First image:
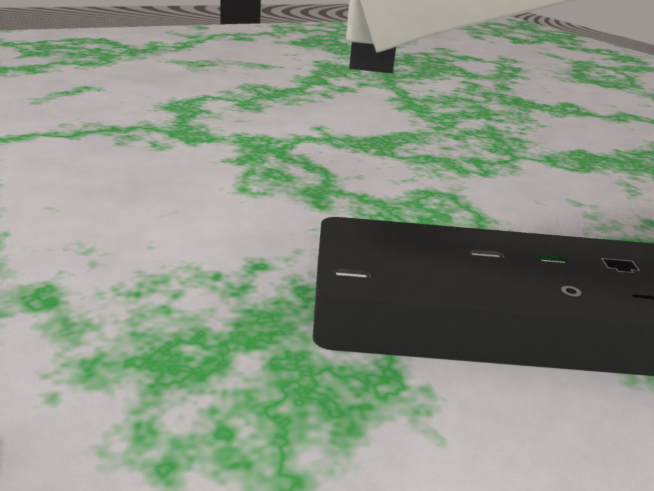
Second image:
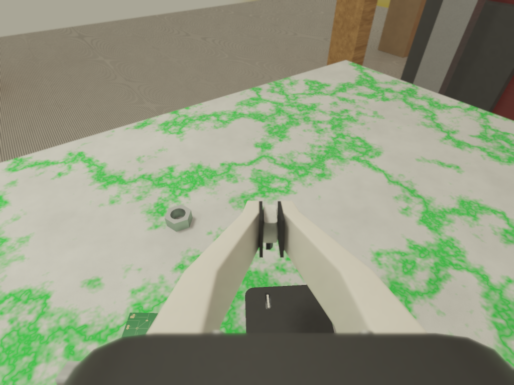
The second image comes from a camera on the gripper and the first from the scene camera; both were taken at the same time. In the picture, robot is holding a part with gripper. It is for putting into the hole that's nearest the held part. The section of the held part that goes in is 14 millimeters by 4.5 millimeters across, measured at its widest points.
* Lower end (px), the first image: (371, 69)
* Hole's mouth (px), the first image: (351, 273)
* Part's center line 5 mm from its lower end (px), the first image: (372, 54)
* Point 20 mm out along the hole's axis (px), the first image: (356, 225)
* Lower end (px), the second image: (269, 241)
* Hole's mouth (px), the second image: (268, 300)
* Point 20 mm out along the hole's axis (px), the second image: (268, 287)
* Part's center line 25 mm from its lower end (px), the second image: (270, 214)
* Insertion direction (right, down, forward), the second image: [0.00, 0.74, 0.68]
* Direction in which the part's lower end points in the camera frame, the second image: [0.00, 0.74, 0.68]
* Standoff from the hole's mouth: 76.0 mm
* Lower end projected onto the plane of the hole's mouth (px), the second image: (266, 299)
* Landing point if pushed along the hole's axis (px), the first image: (348, 274)
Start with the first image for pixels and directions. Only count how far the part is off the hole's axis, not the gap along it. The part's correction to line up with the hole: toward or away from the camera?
Away
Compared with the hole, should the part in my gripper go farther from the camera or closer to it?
It should go farther from the camera.
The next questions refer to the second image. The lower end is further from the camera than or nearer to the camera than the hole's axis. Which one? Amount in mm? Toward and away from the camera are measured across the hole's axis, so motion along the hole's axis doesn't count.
Further, 1.1 mm
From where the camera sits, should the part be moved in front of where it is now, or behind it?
in front
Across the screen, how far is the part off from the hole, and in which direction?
1.4 mm to the left
